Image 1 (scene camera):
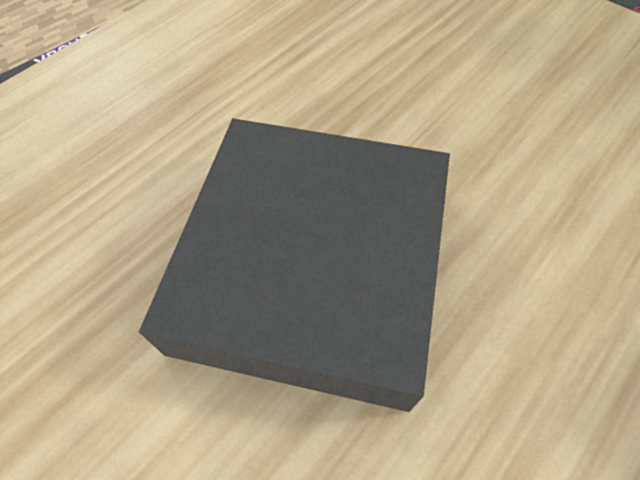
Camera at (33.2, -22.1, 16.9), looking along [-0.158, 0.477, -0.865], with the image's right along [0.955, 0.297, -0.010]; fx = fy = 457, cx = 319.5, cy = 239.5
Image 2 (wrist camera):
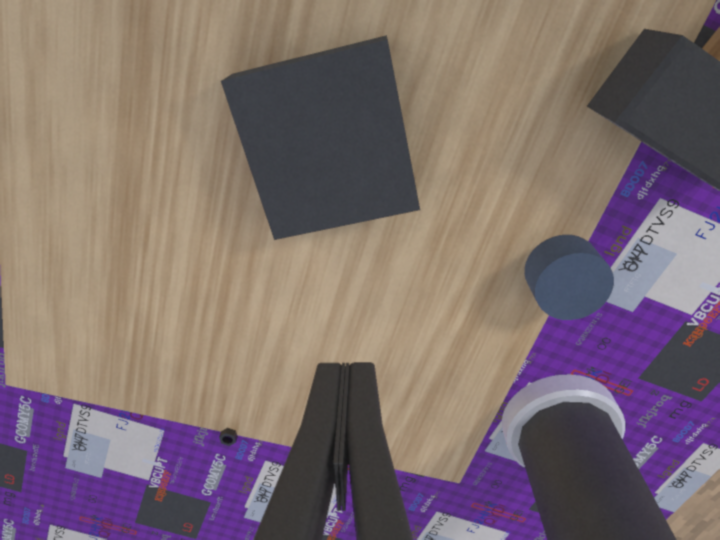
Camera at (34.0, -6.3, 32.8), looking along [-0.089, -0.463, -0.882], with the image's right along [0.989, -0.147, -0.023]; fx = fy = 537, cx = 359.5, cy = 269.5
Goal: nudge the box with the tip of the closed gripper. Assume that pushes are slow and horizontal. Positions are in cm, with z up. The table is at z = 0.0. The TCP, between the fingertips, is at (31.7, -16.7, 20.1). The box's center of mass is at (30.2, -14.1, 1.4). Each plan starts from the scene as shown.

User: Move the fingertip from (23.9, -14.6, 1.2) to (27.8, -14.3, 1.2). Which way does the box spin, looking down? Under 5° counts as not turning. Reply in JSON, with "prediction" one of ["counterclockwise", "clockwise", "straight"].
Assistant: {"prediction": "straight"}

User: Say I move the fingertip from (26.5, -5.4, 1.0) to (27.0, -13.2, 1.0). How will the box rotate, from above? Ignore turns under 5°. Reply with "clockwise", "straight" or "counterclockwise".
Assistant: counterclockwise

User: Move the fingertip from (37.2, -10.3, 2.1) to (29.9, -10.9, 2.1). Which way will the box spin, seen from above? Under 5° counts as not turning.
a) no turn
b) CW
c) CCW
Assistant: c

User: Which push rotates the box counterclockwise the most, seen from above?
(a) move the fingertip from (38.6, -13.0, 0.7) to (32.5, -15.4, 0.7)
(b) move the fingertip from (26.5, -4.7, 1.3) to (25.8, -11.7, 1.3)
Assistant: (b)

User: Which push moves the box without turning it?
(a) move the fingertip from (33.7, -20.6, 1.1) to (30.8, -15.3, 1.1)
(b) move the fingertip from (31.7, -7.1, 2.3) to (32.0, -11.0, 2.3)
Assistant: (a)
